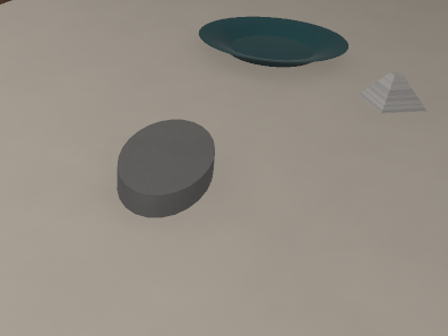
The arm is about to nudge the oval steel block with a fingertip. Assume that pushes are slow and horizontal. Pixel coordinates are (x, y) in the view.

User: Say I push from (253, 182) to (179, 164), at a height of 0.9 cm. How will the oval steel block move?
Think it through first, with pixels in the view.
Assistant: In the view, it goes mostly left.
The center of mass is at (167, 163).
The push's line passes through the center of mass.
Pushing left, through the center of mass, slides it with almost no turn.
Answer: It slides along with almost no turn.
